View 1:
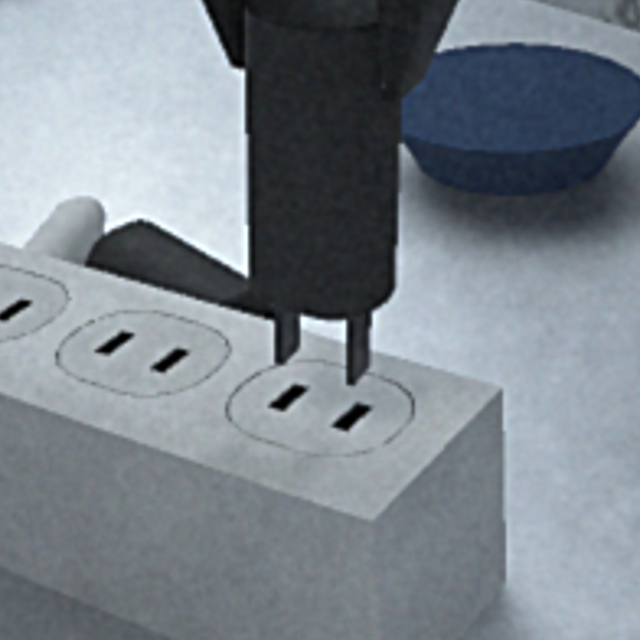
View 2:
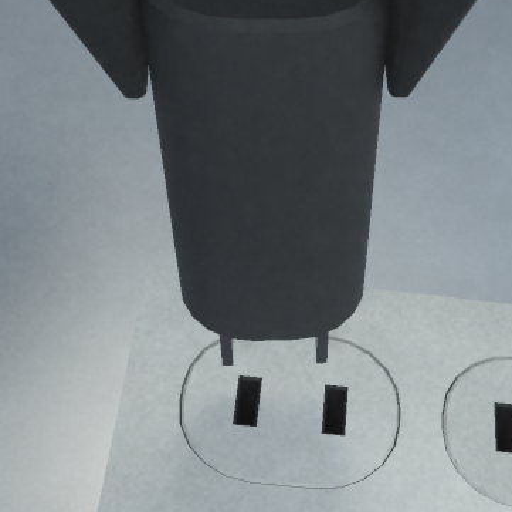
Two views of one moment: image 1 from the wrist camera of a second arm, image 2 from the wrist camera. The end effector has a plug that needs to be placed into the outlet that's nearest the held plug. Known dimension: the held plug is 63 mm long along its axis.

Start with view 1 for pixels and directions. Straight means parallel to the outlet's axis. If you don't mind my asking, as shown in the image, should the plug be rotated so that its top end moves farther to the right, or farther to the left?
Its top end should move 3° farther to the left.
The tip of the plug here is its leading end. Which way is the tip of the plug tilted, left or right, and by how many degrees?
Left, 3 degrees
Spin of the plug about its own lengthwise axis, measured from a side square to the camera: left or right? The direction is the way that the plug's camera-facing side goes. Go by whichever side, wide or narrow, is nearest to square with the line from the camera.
Left
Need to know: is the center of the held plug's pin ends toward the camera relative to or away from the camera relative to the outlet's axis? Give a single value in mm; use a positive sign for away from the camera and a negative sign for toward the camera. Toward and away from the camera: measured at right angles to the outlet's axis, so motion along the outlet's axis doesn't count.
-4.4
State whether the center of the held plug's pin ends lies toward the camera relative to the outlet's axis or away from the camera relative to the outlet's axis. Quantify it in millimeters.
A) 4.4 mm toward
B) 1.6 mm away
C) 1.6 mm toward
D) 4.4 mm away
A
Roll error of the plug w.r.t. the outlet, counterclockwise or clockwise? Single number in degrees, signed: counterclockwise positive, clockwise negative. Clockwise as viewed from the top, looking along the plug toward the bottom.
6
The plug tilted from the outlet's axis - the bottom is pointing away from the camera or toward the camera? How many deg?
Away, 3 deg
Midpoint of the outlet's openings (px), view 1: [320, 406]
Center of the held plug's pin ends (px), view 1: [322, 367]
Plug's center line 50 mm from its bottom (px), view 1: [323, 83]
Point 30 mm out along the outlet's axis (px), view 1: [307, 247]
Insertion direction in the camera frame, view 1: [-0.04, 0.86, 0.51]
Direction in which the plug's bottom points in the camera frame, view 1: [-0.11, 0.84, 0.53]
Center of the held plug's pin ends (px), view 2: [274, 346]
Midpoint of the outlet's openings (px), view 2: [291, 405]
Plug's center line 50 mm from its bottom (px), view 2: [267, 66]
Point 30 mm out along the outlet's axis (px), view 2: [309, 281]
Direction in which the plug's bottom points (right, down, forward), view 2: [-0.06, 0.57, 0.82]
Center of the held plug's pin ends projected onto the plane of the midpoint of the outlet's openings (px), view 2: [270, 385]
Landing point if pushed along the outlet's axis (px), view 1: [327, 421]
